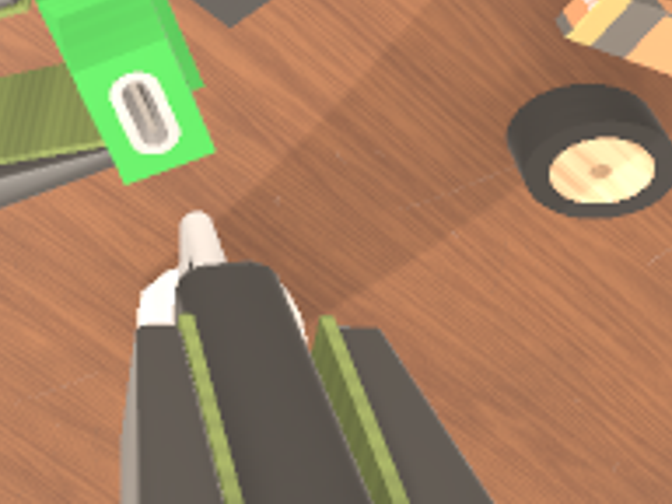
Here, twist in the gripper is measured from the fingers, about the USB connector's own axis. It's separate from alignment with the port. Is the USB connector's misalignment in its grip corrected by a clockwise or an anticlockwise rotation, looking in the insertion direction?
Clockwise
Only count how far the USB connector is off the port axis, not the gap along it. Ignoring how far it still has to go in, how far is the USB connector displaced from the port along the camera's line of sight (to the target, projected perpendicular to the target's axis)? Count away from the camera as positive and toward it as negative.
-2 mm
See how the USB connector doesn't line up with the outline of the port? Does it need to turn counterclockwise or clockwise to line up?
counterclockwise
